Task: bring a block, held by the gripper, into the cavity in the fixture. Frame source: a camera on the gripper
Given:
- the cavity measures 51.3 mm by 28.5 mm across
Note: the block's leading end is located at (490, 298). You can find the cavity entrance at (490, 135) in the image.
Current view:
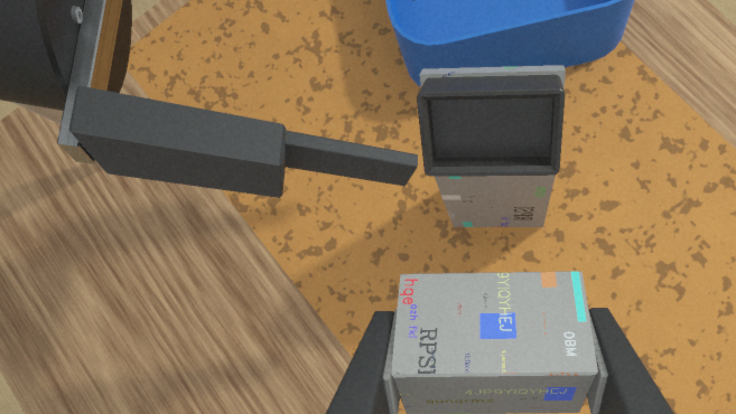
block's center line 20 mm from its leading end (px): (492, 358)
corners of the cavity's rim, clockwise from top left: (426, 102), (555, 99), (550, 167), (432, 168)
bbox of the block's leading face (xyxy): [403, 271, 579, 321]
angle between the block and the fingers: 19°
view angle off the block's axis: 57°
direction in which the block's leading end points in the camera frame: [0.00, -0.83, 0.56]
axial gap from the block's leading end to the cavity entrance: 85 mm
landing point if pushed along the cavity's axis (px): (497, 176)
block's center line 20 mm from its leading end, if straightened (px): (487, 344)

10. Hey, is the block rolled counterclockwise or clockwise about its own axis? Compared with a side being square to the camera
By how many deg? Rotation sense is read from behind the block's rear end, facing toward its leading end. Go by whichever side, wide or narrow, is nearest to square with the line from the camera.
1° clockwise

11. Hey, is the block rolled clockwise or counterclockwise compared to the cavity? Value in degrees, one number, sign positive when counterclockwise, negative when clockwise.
-2

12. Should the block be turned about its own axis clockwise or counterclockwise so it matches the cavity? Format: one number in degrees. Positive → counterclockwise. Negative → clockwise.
2

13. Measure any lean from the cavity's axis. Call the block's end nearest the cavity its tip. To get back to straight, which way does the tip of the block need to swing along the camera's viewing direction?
Away from the camera

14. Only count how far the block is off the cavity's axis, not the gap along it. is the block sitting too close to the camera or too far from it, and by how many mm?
too far from the camera, 18 mm

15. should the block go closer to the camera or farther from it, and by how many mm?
closer to the camera, 18 mm

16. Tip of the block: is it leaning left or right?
Left.

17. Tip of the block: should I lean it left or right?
Right.
